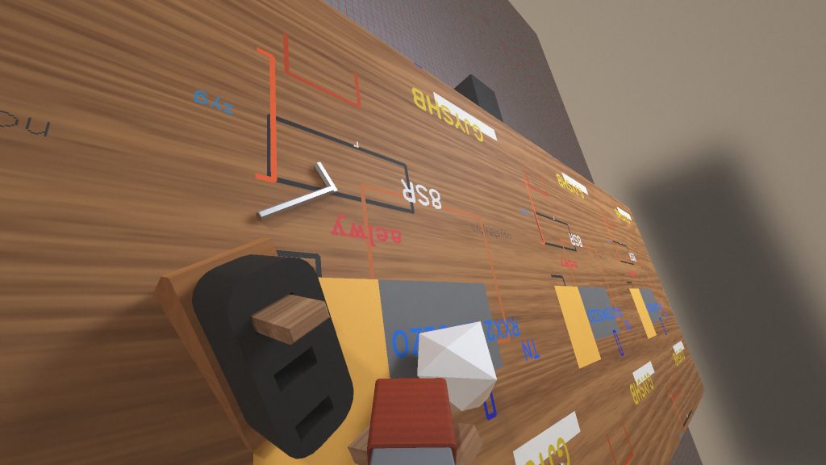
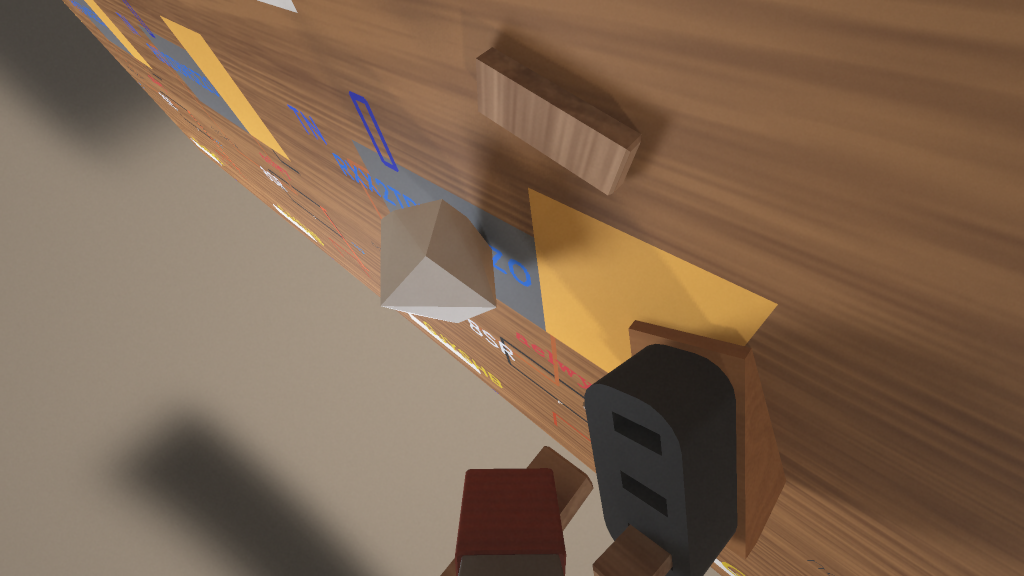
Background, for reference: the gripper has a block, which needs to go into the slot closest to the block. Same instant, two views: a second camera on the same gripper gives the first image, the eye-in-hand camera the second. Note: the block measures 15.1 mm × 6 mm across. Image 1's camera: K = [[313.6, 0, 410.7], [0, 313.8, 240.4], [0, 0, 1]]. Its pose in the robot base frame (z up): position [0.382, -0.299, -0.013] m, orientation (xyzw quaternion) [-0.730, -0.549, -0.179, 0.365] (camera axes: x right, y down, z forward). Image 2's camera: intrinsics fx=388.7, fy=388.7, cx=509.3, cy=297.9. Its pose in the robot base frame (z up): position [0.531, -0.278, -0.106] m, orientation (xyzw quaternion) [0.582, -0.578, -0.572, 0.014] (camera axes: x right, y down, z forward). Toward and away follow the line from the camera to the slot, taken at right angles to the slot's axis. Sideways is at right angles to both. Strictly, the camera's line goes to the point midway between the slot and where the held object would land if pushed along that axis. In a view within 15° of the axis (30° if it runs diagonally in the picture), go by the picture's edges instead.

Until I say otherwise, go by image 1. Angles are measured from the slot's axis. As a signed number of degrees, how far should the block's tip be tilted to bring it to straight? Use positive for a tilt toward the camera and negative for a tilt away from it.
+18°
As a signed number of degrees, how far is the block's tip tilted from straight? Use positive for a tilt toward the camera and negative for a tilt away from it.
-18°
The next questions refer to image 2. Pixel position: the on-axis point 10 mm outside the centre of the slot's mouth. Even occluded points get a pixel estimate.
(613, 451)
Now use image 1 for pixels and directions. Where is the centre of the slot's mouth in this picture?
(315, 417)
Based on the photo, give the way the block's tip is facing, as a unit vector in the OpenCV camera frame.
[-0.68, 0.32, 0.66]
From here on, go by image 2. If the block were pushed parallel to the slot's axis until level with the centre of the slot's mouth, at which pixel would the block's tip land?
(624, 419)
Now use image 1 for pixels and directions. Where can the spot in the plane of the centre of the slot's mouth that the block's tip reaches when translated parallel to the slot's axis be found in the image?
(325, 415)
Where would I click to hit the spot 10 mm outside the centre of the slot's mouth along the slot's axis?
(332, 426)
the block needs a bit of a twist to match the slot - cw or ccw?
ccw
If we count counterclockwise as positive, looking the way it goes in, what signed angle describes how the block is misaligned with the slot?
-6°
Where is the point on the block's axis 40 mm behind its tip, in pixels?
(451, 452)
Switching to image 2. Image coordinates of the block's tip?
(569, 463)
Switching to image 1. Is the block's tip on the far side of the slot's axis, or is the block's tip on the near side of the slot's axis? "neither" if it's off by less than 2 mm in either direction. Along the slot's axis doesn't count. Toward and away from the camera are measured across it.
Far side
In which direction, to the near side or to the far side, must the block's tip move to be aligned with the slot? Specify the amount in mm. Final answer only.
Near side, 4.3 mm
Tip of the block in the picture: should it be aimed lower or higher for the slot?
higher
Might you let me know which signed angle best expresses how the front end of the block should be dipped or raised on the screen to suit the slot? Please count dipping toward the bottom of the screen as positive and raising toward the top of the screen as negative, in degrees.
-9°
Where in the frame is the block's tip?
(365, 438)
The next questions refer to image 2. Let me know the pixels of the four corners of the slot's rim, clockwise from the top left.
(611, 411), (660, 434), (662, 456), (614, 430)
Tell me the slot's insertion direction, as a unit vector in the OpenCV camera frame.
[0.78, -0.36, 0.51]
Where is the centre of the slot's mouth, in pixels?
(635, 432)
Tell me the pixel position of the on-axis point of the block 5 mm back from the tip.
(558, 479)
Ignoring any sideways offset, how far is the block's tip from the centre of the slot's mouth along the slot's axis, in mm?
22.8 mm
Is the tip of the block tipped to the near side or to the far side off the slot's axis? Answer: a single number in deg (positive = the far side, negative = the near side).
-16
